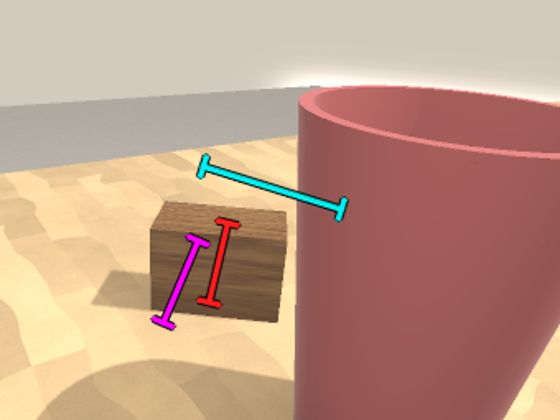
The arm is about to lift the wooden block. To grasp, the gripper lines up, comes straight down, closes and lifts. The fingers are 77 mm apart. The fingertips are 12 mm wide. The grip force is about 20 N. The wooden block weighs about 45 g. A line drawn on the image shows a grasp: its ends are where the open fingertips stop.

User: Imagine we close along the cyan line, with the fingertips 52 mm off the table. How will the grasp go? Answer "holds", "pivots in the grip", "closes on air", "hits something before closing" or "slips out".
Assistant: closes on air
